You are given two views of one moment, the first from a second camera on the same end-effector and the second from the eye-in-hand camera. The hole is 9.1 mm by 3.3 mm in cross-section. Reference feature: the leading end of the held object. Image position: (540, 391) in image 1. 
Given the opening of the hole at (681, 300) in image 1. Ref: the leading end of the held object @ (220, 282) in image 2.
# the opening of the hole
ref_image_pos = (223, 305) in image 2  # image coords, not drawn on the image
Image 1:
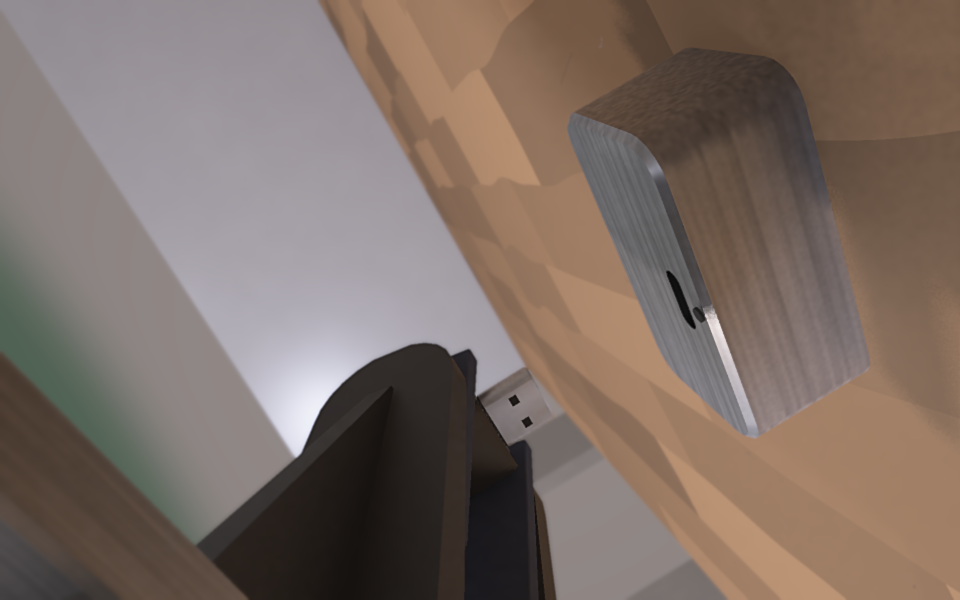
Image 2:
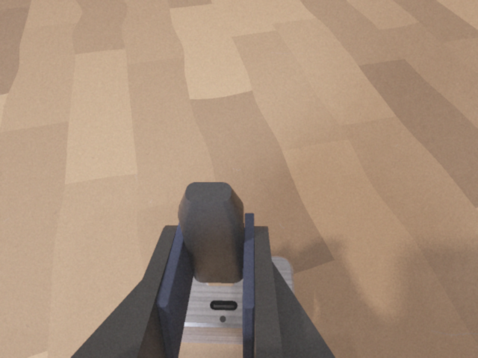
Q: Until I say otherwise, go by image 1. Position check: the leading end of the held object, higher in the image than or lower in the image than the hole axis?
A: lower
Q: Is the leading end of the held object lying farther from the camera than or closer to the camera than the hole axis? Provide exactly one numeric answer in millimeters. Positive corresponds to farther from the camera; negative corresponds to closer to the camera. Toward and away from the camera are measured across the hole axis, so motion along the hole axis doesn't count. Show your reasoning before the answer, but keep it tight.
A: Image 1: leading end at (540, 391), hole at (681, 300)
Image 2: leading end at (220, 282), hole at (223, 305)
Let g be the gap along the axis, d the offset away from image 1's camera, and s the offset downward in image 1
s ≈ 0.9 mm
In image 1 it looks 19.8 mm out along the axis: 0.96 g + 0.28 d = 19.8
In image 2 it looks 6.1 mm out along the axis: 0.36 g + 0.83 d - 0.42 s = 6.1
Solving: g = 21.0 mm, d = -1.3 mm
So: -1.3
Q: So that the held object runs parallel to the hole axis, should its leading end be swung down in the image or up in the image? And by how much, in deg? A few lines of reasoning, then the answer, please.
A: Leading end at (540, 391)
10 mm back along its center line: (470, 435)
If it were straight, that would be at (469, 434)
The difference has a component of 1.3 px down in the image
At about 8.39 px/mm, that's 1.3 / 8.39 = 0.2 mm
Its rear end leans asin(0.2 / 10) = 1° that way, so its leading end points up in the image
So: 1° down
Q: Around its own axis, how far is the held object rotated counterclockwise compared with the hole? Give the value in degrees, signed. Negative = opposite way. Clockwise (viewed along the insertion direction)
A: 1
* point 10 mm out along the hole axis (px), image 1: (612, 340)
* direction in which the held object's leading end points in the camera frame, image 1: [0.85, -0.52, 0.04]
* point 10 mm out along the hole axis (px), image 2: (222, 292)
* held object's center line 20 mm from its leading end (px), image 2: (215, 245)
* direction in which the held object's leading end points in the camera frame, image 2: [0.02, 0.65, 0.76]
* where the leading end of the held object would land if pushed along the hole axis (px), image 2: (223, 310)
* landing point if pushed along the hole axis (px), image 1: (687, 304)
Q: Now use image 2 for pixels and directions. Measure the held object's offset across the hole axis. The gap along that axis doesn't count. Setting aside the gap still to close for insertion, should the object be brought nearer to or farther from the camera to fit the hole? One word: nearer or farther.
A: farther
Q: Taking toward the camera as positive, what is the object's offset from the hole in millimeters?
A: 1.5 mm
